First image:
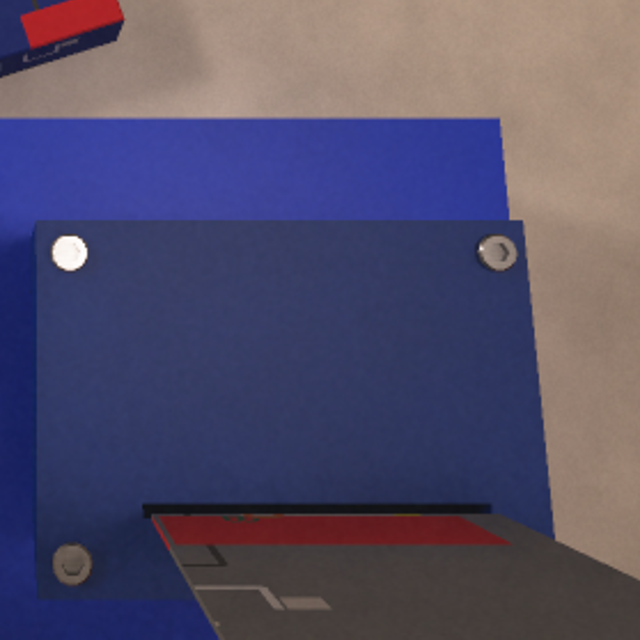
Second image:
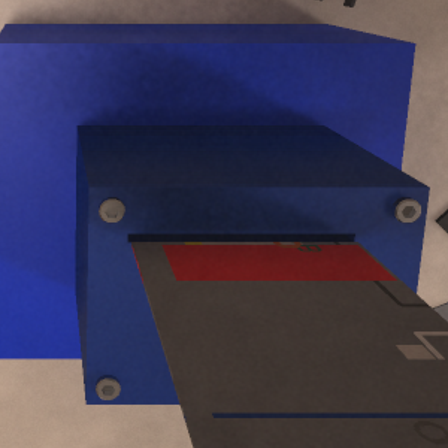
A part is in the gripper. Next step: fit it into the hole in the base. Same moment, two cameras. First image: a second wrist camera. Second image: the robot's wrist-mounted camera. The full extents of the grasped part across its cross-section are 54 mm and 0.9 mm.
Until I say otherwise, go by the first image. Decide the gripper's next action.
It's lined up and straight, so push it straight in.
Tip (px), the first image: x=325, y=516
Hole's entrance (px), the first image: x=317, y=510
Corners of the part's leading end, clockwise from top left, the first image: x=160, y=513, x=489, y=513, x=490, y=519, x=160, y=519
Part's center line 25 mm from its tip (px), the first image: x=383, y=560
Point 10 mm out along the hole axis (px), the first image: x=337, y=525
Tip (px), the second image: x=244, y=243
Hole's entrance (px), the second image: x=241, y=238
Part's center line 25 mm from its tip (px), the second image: x=282, y=297
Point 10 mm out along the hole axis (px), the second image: x=254, y=256
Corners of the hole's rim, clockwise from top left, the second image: x=127, y=233, x=354, y=233, x=354, y=242, x=127, y=242
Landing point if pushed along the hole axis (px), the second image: x=240, y=237
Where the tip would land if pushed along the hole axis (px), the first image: x=318, y=511
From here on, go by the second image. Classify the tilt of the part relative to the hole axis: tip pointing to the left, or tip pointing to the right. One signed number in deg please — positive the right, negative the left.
0
